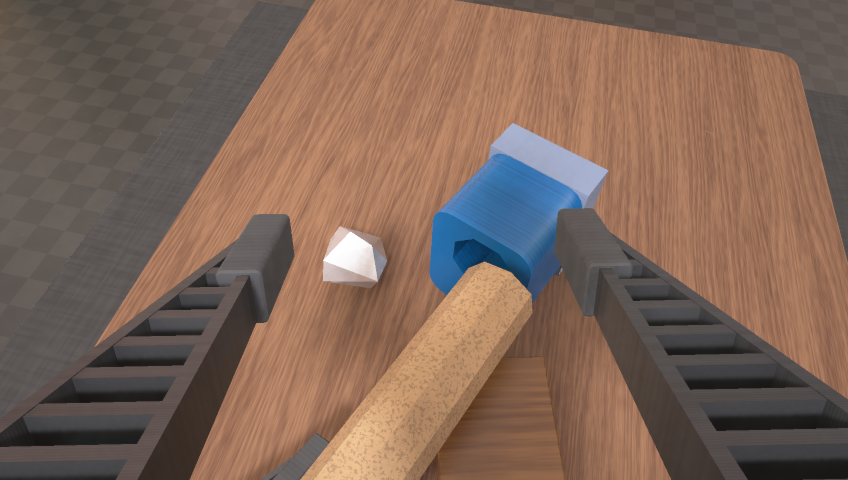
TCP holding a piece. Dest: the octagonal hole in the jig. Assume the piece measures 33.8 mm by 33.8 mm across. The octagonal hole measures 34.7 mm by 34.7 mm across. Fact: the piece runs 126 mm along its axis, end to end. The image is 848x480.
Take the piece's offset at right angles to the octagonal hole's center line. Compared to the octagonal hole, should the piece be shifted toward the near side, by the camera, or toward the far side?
Toward the far side, 8.7 mm.
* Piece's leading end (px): (500, 290)
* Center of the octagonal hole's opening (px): (482, 267)
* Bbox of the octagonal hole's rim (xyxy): [453, 239, 513, 293]
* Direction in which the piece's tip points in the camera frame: [0.57, -0.65, 0.50]
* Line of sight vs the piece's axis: 59°
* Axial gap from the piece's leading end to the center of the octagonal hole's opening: 9.1 mm
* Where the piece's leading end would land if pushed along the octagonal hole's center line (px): (510, 277)
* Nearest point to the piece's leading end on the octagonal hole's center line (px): (472, 279)
